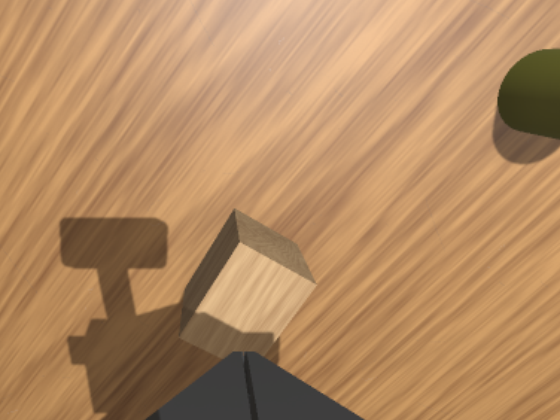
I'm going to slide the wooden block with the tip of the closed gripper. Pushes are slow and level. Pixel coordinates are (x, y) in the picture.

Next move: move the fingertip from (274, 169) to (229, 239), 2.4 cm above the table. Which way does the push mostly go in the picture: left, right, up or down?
down

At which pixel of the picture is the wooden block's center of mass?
(242, 287)

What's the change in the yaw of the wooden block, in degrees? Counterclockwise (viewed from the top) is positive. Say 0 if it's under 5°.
30
